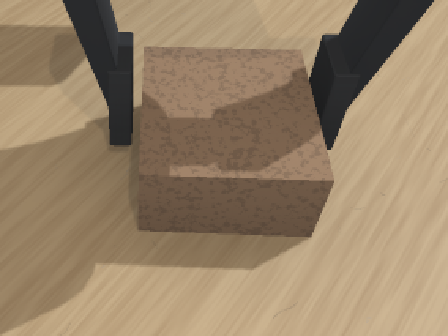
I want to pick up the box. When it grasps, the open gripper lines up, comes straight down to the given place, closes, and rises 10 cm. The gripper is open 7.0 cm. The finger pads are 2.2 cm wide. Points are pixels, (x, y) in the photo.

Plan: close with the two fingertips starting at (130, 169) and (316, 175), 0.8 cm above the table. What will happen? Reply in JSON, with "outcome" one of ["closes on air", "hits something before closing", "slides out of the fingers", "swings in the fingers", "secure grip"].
{"outcome": "secure grip"}
